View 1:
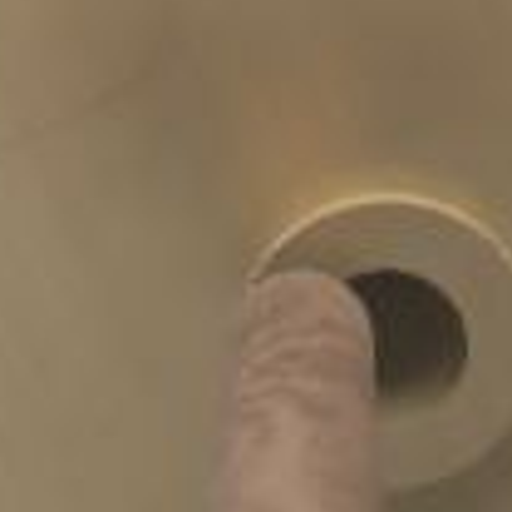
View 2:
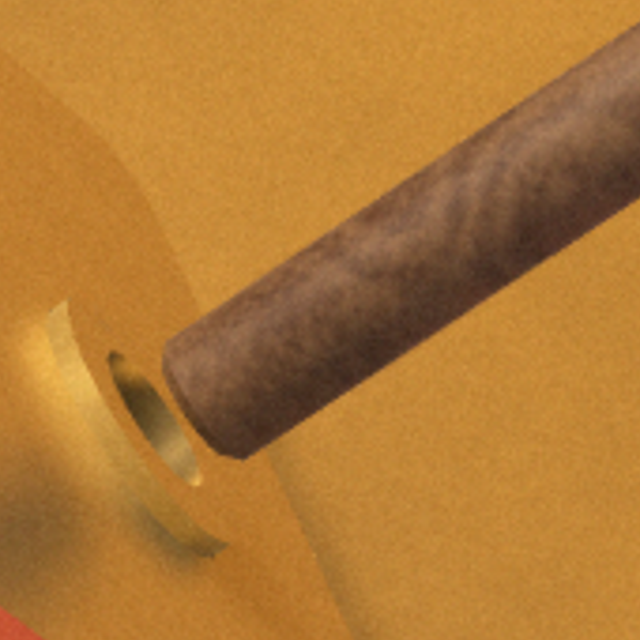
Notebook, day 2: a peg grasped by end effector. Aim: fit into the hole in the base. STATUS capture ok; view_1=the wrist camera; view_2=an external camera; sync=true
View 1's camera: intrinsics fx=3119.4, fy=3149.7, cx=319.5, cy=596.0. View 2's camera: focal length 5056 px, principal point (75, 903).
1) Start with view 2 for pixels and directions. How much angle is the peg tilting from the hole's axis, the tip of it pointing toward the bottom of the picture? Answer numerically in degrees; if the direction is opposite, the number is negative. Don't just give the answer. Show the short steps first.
Tip at (194, 408)
30 mm back along its center line: (589, 143)
If it were straight, that would be at (589, 143)
The difference has a component of 0.0 px toward the bottom of the picture
At about 16.22 px/mm, that's 0.0 / 16.22 = 0.0 mm
Its back end leans asin(0.0 / 30) = 0° that way
Final answer: 0
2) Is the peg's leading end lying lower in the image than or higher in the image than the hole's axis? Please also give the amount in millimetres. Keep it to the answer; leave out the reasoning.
0.9 mm lower
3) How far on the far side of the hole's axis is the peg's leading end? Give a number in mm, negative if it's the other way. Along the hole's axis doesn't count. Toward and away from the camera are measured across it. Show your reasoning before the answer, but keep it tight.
View 2: tip at (194, 408), hole at (154, 418)
View 1: tip at (300, 336), hole at (386, 348)
Let g be the gap along the axis, d the offset away from view 2's camera, and s the offset downward in view 2
s ≈ 0.9 mm
In view 2 it looks 2.5 mm out along the axis: 0.98 g + 0.22 d = 2.5
In view 1 it looks -5.3 mm across the axis (right is positive): 0.84 d - 0.54 s = -5.3
Solving: g = 3.8 mm, d = -5.7 mm
Final answer: -5.7
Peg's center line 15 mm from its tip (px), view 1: (298, 417)
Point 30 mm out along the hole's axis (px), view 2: (540, 160)
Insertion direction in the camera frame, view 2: [-0.81, 0.52, 0.28]
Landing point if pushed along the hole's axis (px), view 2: (145, 441)
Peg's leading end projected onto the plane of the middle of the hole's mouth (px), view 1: (300, 317)
